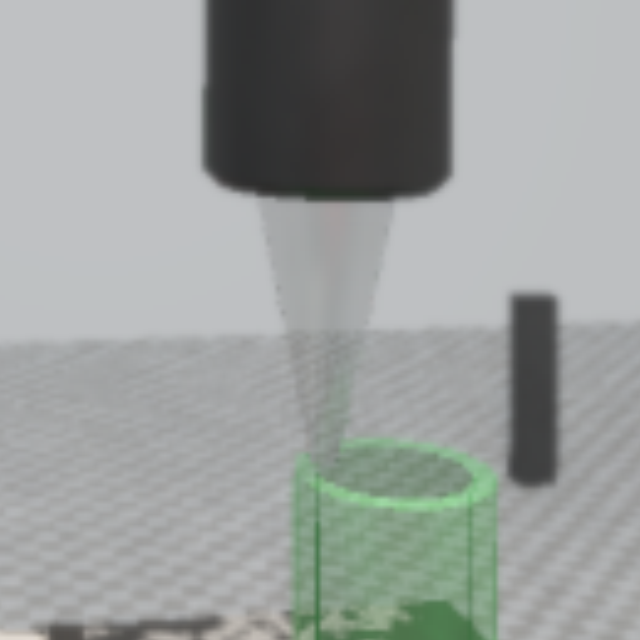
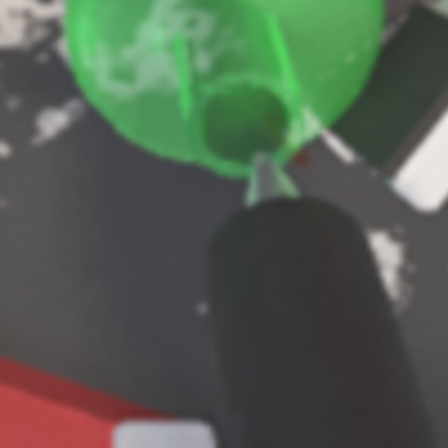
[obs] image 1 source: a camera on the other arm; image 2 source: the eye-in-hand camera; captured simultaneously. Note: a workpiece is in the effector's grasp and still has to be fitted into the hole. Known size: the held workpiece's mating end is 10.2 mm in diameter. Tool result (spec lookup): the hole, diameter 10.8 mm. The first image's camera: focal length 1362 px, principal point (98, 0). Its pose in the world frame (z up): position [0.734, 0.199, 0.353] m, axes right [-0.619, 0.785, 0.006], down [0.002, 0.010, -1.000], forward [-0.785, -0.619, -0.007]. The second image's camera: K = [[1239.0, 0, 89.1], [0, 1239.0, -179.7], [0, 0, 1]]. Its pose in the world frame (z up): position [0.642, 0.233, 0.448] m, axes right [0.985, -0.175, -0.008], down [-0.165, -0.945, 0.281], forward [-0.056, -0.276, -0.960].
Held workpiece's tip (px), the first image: (323, 459)
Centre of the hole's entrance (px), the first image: (394, 471)
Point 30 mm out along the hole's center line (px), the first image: (397, 45)
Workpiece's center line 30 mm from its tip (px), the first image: (326, 41)
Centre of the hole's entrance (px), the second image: (245, 125)
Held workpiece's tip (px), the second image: (263, 159)
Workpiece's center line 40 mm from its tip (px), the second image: (322, 410)
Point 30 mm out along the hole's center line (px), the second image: (282, 290)
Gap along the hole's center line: 0.1 mm
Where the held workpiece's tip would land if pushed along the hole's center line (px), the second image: (263, 159)
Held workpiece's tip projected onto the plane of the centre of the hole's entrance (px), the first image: (323, 461)
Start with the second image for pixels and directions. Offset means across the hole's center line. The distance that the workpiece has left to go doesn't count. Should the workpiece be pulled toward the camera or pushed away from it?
pulled
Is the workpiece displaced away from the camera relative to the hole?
Yes
